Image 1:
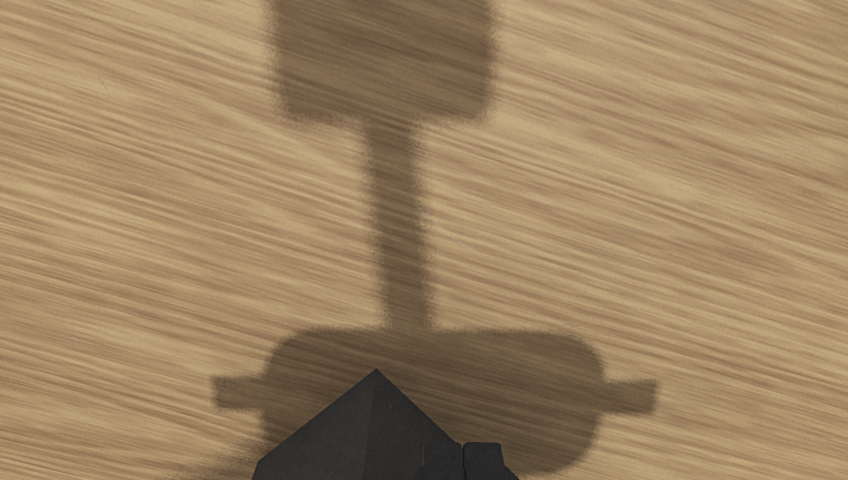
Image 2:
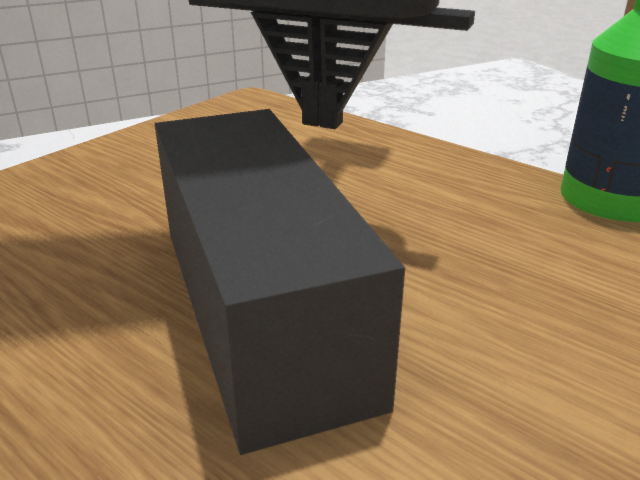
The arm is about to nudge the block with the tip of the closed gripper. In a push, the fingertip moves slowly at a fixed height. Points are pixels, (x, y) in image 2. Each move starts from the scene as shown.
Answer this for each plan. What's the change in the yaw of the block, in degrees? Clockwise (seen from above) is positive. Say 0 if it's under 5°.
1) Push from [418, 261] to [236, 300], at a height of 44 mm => 37
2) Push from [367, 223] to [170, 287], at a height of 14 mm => -48
